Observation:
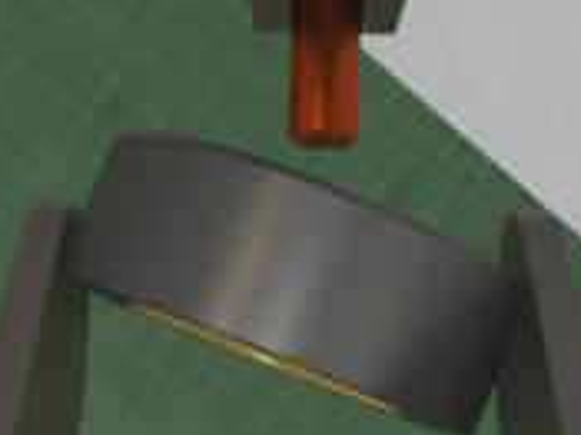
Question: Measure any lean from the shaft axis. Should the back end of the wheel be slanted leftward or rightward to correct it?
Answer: It should be slanted rightward.
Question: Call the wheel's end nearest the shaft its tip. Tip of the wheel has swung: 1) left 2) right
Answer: 2
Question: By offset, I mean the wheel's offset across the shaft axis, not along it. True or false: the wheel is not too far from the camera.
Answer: True
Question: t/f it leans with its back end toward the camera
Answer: false
